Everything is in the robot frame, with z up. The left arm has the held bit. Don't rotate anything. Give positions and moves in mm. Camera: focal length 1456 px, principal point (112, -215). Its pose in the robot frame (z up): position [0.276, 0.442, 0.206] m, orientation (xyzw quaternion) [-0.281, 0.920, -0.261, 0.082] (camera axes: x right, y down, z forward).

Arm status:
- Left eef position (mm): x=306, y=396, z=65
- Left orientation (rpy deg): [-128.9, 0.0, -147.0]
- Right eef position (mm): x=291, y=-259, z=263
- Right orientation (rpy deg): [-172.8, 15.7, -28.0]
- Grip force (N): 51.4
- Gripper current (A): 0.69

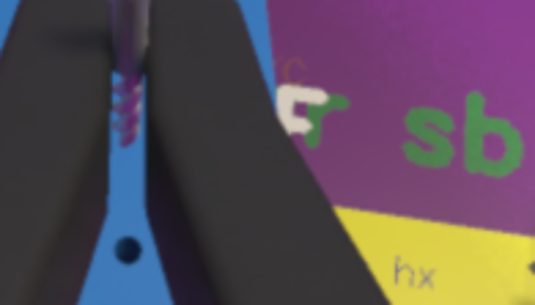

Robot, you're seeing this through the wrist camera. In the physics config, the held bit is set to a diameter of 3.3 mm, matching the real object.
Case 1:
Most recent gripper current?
0.69 A
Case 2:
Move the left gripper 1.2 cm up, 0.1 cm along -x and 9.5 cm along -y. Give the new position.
x=305, y=301, z=77
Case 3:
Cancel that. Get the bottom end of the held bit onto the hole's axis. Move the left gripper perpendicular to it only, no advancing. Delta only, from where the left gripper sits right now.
x=-2, y=2, z=0
